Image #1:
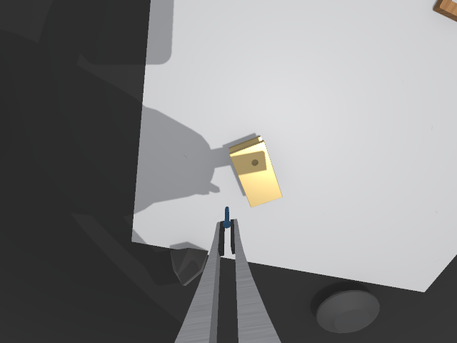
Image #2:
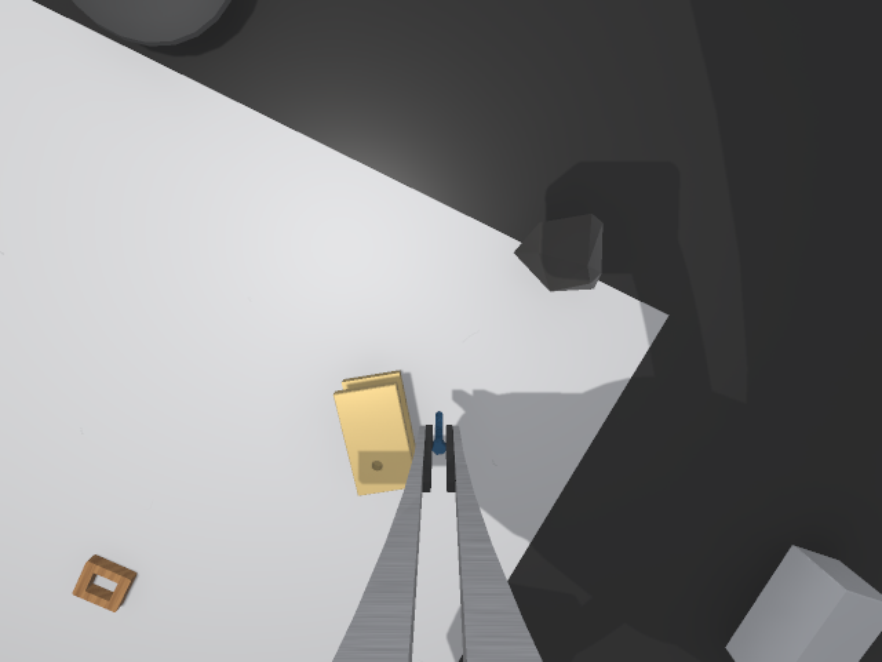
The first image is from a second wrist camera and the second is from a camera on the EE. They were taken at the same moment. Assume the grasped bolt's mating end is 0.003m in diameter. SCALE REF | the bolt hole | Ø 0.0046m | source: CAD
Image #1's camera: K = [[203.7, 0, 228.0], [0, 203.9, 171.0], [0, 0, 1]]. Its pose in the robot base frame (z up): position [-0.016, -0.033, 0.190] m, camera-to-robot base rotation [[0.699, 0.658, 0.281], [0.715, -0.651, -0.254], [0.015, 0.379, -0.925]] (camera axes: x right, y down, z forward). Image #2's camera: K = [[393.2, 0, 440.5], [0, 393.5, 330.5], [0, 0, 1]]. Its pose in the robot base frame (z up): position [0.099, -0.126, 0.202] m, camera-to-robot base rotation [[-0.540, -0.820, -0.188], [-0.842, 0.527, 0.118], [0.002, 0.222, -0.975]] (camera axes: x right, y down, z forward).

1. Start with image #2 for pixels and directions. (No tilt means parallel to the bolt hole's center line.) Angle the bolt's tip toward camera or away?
away

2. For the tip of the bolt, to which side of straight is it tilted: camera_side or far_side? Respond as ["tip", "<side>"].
["tip", "camera_side"]

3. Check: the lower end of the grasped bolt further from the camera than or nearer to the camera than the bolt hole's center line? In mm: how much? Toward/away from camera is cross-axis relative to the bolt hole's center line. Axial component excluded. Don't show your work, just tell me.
32.0 mm nearer

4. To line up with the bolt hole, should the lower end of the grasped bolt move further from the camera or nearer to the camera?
further
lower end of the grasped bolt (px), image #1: (227, 208)
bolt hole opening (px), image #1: (255, 162)
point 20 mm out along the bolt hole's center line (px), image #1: (259, 173)
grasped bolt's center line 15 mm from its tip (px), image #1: (226, 218)
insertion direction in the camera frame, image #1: [-0.02, -0.38, 0.93]
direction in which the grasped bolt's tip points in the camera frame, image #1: [0.00, -0.30, 0.95]
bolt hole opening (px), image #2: (376, 466)
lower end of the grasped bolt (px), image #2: (439, 414)
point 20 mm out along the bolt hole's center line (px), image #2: (368, 496)
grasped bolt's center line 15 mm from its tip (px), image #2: (439, 435)
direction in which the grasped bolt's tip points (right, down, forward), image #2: [0.00, -0.30, 0.95]
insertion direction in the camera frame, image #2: [0.00, -0.22, 0.98]
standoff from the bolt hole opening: 8.4 mm
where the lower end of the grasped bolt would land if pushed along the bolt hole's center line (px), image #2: (439, 405)
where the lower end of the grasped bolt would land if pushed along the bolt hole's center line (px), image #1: (226, 202)

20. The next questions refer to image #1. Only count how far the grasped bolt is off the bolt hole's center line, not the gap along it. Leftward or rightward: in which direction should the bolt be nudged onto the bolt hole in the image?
Rightward

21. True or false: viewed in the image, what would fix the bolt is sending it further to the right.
True
